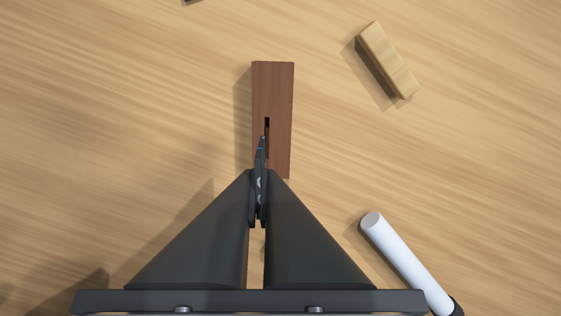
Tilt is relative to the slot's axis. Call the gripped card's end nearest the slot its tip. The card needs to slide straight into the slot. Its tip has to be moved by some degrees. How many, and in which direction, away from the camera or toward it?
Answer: 2 degrees, toward the camera.
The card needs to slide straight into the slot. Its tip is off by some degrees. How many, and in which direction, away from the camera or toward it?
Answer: 2 degrees, away from the camera.
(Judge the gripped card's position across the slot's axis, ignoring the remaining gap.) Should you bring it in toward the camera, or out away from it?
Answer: In toward the camera
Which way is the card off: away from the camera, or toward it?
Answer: away
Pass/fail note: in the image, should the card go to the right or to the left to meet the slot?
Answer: To the left
